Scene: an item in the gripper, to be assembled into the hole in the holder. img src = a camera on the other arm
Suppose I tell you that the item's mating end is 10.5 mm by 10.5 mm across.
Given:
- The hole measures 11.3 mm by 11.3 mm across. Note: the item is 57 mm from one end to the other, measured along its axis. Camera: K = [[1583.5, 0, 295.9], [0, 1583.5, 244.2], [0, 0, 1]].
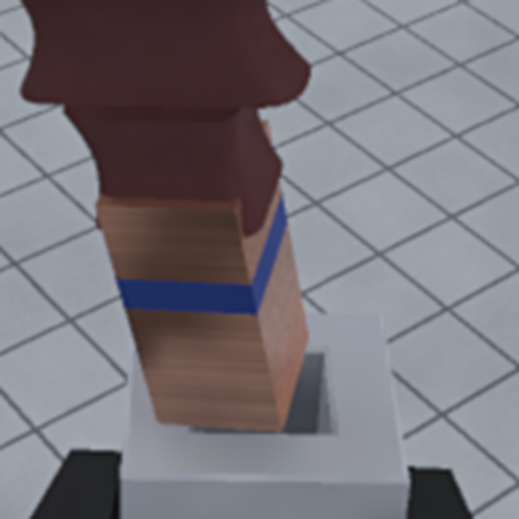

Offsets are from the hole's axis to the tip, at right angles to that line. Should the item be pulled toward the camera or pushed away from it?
pushed

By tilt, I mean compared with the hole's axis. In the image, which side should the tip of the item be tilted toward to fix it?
Left

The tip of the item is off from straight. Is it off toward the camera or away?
away

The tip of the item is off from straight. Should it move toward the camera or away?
toward

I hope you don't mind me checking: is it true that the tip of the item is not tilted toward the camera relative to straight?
Yes

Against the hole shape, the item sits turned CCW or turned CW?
CW

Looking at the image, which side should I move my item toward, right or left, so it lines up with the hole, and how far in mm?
Right, 2 mm

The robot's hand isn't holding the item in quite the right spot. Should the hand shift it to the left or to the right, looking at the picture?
It should shift it to the right.

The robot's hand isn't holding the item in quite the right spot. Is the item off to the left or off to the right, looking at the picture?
It's off to the left.
